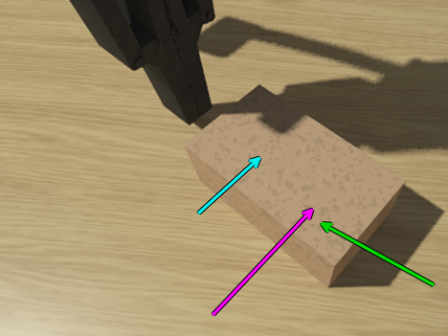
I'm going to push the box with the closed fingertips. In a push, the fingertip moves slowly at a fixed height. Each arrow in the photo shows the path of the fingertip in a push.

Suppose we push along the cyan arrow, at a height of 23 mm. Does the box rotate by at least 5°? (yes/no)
yes
